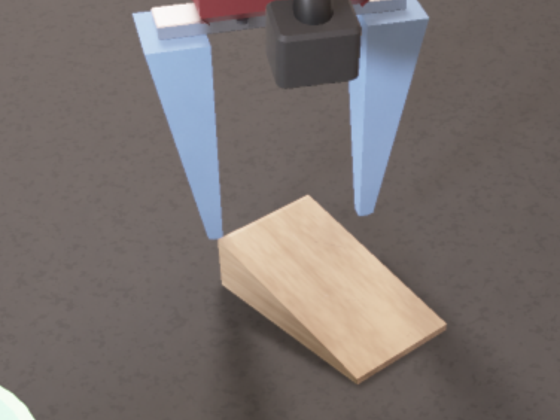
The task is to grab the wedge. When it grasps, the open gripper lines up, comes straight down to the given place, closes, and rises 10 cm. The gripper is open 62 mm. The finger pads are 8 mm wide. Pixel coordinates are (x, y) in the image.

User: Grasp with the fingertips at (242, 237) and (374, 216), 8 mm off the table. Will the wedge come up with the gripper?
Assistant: No
